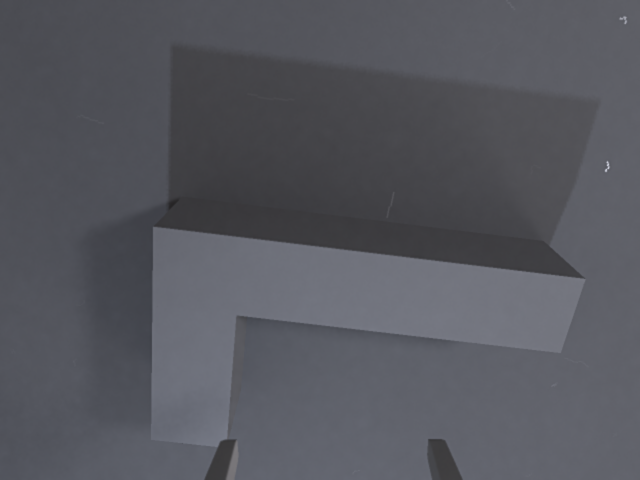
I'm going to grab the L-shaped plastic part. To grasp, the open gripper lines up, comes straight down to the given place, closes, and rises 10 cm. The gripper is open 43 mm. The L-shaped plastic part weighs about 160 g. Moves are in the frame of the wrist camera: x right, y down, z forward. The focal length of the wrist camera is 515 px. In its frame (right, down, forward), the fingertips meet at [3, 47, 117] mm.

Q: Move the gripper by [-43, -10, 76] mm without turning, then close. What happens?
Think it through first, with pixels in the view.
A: Open fingertips: [155, 338] and [269, 337]
Their height above the table: 16 mm
Way in: clear.
The fingers overlap it by 18 mm from their tips.
Width at the pads: 28 mm
Once gripped, the pads press on it about 5° from head-on.
Weight: about 160 g
Center of mass: [313, 295], 46 mm horizontally from the middle of where it's gripped
The pads can hold that.
Answer: It's held firmly, and lifts cleanly.
